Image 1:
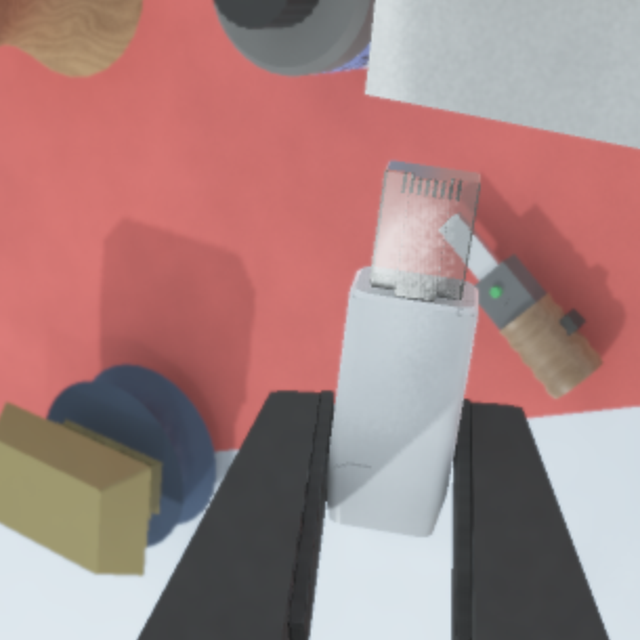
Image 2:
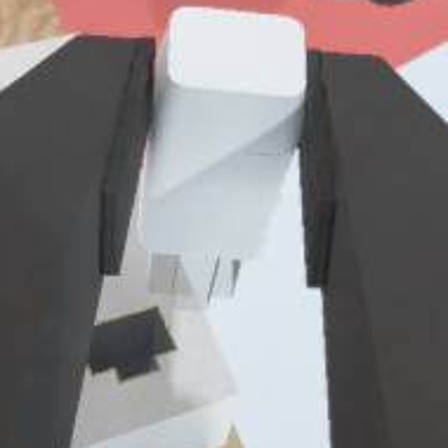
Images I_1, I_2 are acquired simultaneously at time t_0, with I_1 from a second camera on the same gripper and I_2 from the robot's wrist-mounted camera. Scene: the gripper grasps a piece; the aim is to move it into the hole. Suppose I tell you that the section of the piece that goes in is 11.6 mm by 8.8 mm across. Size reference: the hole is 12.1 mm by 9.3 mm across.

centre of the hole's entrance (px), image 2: (125, 339)
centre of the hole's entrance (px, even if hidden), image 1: (513, 102)
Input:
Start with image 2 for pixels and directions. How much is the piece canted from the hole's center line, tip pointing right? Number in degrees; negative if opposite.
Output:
-1.0
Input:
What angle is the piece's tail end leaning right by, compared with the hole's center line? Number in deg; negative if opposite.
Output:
1.0
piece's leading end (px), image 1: (433, 171)
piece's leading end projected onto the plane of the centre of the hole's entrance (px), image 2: (183, 312)
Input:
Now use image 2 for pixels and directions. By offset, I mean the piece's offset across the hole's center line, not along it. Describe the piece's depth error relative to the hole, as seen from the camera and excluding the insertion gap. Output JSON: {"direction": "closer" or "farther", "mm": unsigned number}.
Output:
{"direction": "farther", "mm": 5.5}
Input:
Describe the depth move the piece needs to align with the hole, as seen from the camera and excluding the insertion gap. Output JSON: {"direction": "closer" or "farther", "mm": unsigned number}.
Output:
{"direction": "closer", "mm": 5.5}
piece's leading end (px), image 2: (189, 275)
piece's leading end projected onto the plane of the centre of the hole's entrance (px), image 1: (445, 87)
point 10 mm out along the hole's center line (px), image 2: (129, 304)
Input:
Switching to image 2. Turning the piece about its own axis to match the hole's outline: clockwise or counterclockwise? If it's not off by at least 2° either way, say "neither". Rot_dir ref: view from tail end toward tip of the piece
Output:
counterclockwise
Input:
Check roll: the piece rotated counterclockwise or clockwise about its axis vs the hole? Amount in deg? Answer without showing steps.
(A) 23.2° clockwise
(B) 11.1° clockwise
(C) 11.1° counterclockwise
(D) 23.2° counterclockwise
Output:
A
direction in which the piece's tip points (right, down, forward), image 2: [-0.15, 0.61, 0.78]
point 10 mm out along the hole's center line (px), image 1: (499, 187)
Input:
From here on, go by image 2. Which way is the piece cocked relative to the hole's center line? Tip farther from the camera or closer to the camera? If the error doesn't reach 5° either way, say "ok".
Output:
ok
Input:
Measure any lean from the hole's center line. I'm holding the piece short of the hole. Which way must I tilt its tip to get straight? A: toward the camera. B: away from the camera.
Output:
A
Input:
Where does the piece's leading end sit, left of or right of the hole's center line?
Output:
right
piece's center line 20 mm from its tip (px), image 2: (206, 195)
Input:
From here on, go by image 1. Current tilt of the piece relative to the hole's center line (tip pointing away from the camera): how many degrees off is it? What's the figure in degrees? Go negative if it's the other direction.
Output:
1.9
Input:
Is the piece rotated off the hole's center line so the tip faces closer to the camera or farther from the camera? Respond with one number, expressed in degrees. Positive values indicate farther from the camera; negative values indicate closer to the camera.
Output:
1.9
